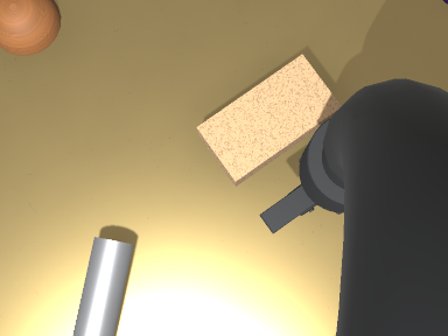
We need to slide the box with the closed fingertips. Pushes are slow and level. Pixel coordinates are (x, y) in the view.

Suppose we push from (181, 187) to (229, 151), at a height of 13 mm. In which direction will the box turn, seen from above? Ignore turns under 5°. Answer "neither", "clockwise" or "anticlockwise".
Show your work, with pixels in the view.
In the view, it goes mostly right.
The center of mass is at (268, 121).
The push's line passes through the center of mass.
Pushing right, through the center of mass, slides it with almost no turn.
Answer: neither
